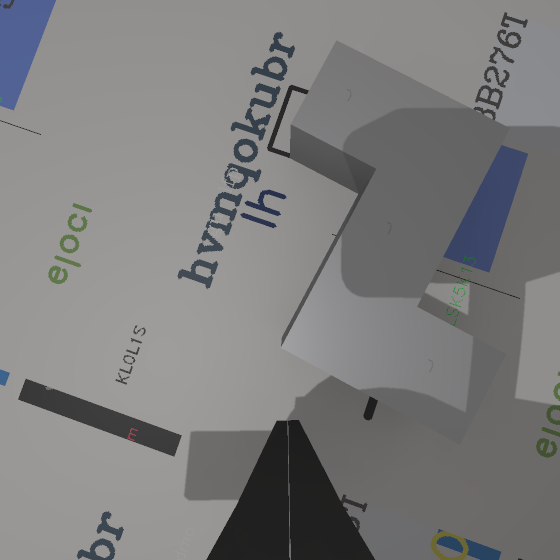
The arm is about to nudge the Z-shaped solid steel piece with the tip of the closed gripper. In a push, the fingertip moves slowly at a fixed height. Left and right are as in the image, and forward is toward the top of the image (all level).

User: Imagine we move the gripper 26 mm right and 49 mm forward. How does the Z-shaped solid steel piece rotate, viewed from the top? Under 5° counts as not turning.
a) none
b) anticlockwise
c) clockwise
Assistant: a
